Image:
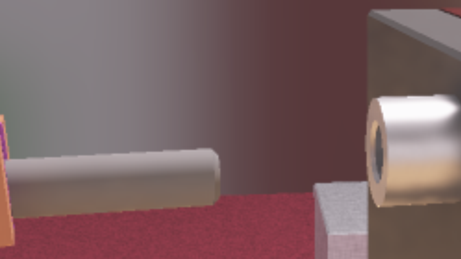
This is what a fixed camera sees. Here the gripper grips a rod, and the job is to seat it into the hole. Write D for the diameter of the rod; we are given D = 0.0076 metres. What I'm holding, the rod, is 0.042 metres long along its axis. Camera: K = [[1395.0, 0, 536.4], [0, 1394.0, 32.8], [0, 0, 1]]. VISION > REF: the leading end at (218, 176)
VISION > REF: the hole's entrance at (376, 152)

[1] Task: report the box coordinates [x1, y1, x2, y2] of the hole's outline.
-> [371, 124, 382, 179]
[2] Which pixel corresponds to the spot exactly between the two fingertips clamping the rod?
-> (8, 176)
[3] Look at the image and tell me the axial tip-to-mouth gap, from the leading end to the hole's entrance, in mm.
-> 23 mm
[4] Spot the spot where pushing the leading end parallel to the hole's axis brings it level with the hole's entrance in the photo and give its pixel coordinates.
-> (388, 167)
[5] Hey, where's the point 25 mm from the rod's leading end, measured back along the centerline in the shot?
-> (20, 188)
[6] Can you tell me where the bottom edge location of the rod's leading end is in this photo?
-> (218, 198)
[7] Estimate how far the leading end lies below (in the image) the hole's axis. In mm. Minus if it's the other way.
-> 2
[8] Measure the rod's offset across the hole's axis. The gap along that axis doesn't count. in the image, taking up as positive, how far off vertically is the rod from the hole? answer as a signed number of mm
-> -2 mm
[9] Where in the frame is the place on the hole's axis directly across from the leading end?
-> (212, 159)
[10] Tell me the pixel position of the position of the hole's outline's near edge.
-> (382, 151)
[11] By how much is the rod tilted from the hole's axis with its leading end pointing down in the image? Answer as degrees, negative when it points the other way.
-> -1
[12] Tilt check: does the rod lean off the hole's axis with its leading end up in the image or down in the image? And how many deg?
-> Up, 1°
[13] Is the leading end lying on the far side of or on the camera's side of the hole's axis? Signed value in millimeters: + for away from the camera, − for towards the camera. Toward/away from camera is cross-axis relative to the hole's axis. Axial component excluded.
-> -8
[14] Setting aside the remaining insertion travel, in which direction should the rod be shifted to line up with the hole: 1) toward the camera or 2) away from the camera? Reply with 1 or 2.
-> 2
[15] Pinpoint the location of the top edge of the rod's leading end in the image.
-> (217, 154)
